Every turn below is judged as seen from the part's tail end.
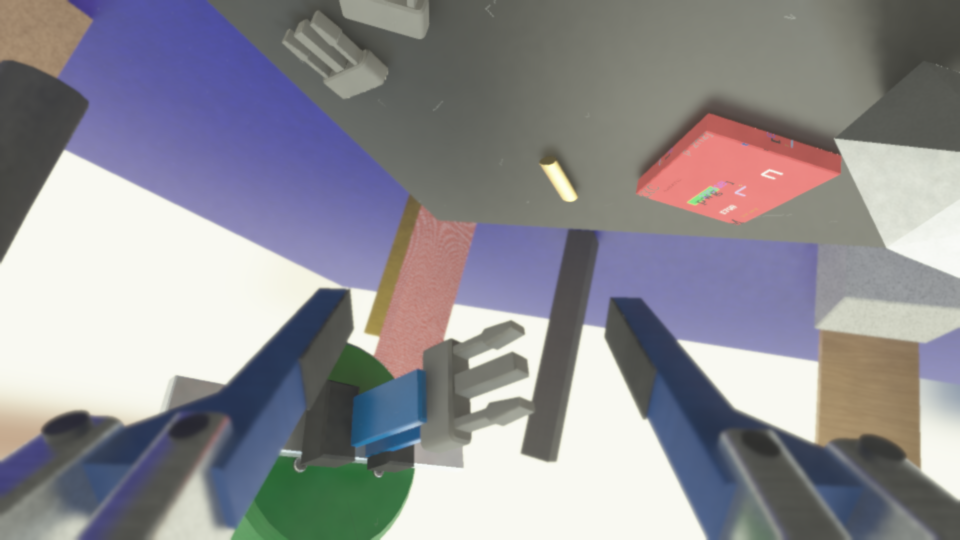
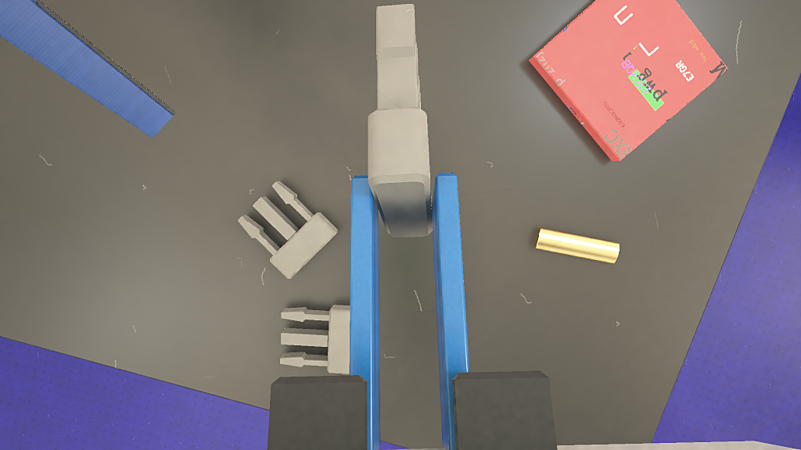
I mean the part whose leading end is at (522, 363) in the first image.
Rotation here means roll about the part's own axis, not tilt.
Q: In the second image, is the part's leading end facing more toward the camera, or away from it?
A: away

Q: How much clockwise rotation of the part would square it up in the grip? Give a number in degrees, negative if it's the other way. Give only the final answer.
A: 3.7

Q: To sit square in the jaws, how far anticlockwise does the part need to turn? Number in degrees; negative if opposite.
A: -3.7
